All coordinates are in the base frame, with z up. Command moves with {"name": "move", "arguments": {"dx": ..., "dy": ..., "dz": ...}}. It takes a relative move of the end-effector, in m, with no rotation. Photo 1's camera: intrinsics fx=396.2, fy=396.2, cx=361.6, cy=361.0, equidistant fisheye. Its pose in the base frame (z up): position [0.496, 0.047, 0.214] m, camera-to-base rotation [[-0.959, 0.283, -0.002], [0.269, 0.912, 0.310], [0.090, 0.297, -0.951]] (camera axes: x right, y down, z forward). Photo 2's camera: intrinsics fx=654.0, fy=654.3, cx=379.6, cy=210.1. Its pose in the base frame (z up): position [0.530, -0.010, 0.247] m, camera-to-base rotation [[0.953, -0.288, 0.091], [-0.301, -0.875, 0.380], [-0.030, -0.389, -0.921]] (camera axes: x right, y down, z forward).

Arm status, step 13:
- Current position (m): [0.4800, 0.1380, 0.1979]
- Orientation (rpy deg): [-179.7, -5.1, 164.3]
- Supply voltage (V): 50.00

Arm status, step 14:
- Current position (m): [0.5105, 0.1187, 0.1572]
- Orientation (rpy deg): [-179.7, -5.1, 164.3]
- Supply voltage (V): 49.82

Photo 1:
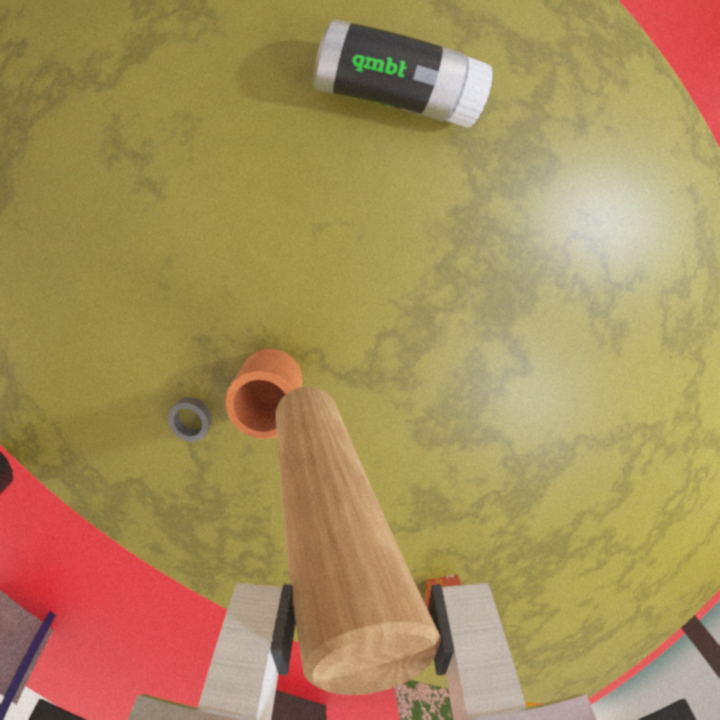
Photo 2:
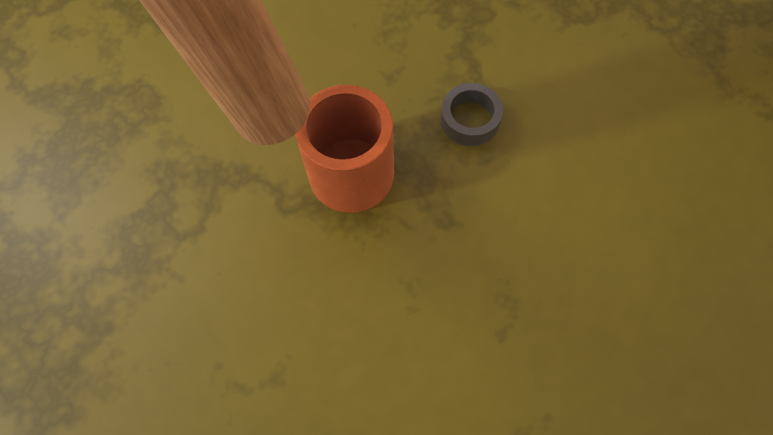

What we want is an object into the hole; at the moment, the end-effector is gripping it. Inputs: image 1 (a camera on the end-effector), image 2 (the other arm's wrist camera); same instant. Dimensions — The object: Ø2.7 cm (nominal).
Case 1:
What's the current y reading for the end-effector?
0.1187

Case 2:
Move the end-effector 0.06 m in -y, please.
{"name": "move", "arguments": {"dx": 0.0000, "dy": -0.0600, "dz": 0.0000}}
